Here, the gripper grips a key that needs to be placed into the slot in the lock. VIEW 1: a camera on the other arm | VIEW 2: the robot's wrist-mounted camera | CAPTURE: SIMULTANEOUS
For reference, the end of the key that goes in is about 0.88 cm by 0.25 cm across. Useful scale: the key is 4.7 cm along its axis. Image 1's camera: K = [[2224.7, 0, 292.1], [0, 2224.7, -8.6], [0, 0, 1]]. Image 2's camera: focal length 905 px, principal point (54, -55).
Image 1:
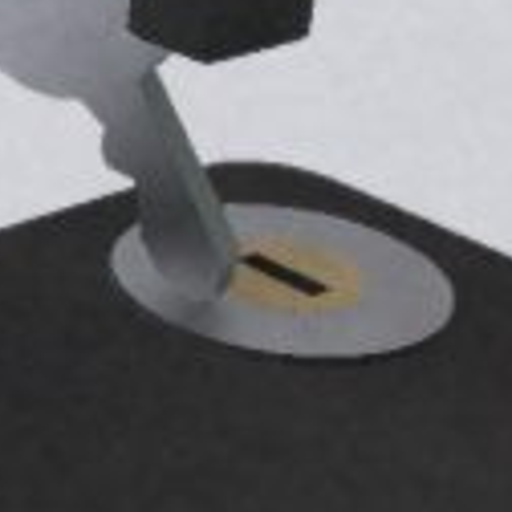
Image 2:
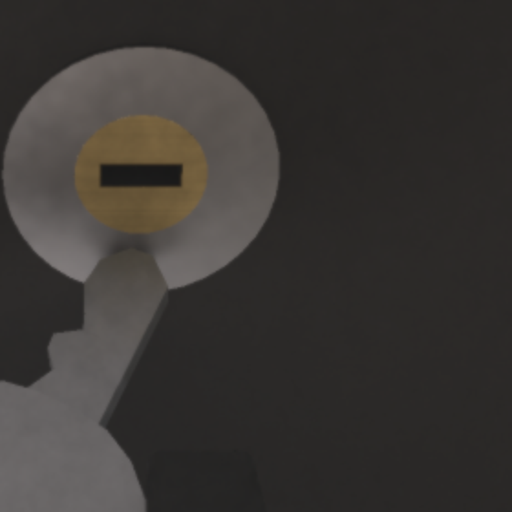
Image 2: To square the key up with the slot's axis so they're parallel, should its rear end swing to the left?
no
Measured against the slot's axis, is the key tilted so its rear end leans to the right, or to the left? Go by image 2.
left
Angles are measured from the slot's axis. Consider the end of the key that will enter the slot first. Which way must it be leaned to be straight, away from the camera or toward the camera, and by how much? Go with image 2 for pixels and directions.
Away from the camera, 11°
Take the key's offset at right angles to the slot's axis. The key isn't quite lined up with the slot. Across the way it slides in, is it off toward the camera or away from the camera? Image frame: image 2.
away
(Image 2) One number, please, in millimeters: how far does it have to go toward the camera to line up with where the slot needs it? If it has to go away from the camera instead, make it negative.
+10 mm
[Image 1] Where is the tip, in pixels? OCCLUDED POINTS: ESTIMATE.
(213, 293)
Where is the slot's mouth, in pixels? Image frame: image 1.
(283, 274)
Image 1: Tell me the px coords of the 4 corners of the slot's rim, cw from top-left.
(234, 260), (255, 252), (333, 289), (312, 298)
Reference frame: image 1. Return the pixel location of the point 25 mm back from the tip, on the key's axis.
(88, 32)
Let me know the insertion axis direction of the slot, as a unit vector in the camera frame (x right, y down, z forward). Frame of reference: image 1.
[-0.13, 0.94, 0.30]
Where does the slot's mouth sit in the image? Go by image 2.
(141, 175)
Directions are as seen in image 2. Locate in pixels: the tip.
(142, 259)
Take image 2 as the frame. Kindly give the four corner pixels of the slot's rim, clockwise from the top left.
(99, 163), (182, 163), (181, 186), (99, 187)
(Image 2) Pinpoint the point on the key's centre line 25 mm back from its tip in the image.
(33, 457)
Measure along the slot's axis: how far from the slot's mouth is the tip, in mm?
1 mm
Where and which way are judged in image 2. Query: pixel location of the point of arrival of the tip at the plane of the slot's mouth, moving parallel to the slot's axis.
(141, 253)
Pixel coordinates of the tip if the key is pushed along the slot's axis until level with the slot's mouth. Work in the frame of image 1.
(211, 305)
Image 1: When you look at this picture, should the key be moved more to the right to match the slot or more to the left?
right
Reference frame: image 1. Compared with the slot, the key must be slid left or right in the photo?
Right
